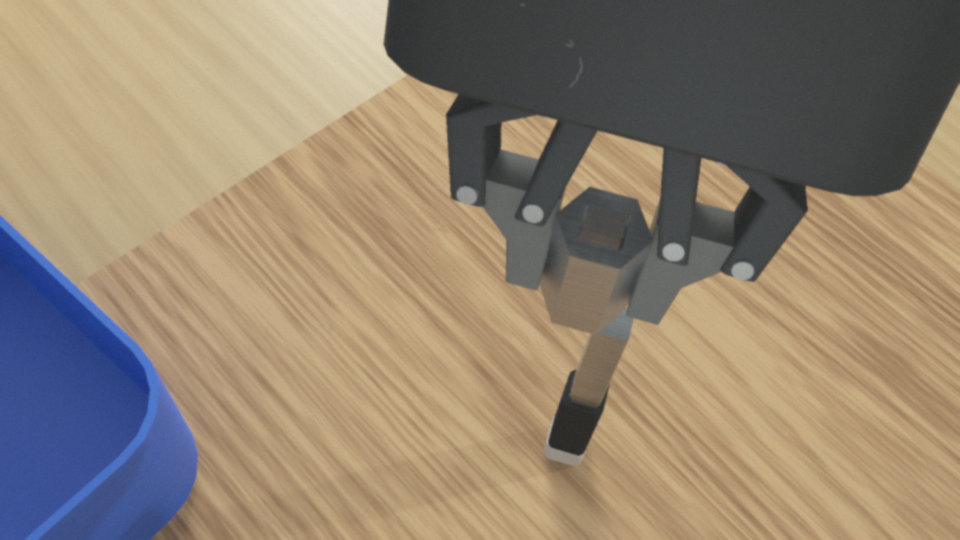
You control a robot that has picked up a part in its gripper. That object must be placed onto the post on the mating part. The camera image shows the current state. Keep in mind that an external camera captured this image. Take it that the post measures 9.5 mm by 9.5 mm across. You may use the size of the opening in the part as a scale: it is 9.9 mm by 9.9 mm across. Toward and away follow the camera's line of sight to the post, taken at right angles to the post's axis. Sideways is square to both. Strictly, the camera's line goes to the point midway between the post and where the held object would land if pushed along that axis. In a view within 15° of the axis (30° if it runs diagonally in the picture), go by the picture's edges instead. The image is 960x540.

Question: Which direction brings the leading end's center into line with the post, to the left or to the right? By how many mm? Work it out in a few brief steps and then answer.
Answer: Leading end at (582, 296), post at (614, 321)
Gap along the axis ≈ 17.9 mm
Pushed straight on, it lands at (571, 329)
Its miss has a component of 37.5 px to the left
Scale that way ≈ 3.85 px/mm
Offset = 37.5 / 3.85 = 9.7 mm
Final answer: 9.7 mm right

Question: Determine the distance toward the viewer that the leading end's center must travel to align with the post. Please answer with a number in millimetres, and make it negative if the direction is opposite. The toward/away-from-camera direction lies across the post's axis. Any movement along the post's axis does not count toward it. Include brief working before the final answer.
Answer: Leading end at (582, 296), post at (614, 321)
Gap along the axis ≈ 17.9 mm
Pushed straight on, it lands at (571, 329)
Its miss has a component of 22.7 px toward the viewer
Scale that way ≈ 3.35 px/mm
Offset = 22.7 / 3.35 = 6.8 mm
Final answer: -6.8
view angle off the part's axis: 30°
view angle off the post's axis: 29°
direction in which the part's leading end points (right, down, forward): [-0.06, 0.50, 0.86]
